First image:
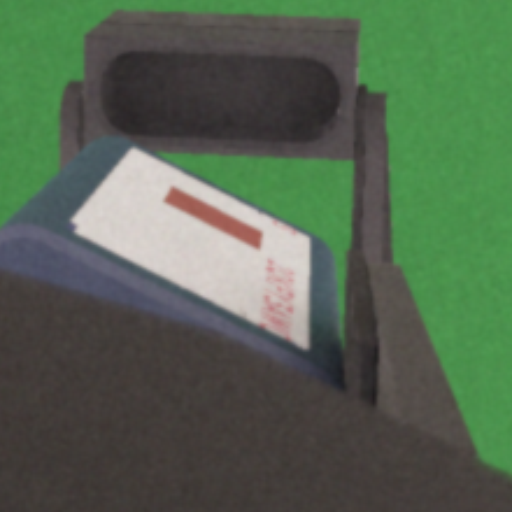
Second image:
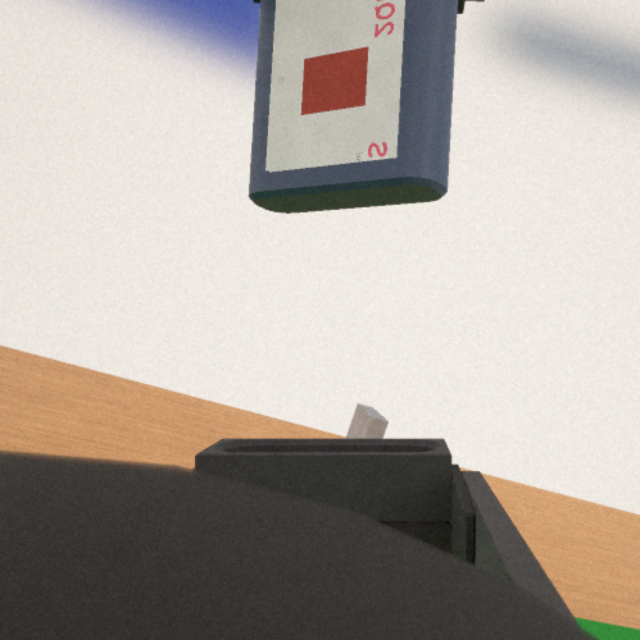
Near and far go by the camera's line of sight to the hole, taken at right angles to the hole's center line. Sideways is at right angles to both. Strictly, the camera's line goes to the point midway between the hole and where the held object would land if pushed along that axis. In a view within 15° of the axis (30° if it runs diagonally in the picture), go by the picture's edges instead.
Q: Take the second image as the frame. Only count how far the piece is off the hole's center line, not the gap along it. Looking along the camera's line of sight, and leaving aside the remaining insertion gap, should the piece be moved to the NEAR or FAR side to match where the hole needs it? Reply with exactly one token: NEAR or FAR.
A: FAR

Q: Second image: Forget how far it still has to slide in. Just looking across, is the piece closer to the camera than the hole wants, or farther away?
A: closer

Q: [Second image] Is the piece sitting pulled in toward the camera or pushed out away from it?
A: Pulled in toward the camera, 8.4 mm.

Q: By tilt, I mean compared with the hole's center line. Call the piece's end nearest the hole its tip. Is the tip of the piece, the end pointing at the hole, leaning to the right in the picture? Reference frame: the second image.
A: No

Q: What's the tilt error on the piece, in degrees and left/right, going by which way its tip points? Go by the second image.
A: 3.6° left

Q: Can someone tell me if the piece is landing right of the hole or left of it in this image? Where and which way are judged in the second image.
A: It's landing right of it.

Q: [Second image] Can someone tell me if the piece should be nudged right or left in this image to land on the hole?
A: It should be nudged left.

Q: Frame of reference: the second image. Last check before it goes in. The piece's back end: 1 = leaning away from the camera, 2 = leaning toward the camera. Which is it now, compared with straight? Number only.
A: 1
